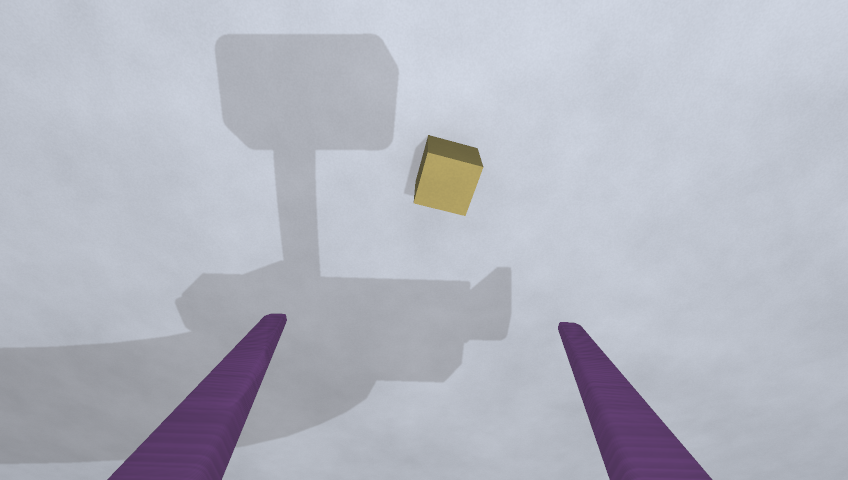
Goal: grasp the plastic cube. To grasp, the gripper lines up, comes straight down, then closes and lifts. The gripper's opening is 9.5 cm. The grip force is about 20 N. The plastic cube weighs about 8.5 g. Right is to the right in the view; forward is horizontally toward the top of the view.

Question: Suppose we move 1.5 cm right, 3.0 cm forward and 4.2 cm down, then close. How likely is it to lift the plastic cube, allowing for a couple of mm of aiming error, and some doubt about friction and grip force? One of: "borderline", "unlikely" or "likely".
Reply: likely
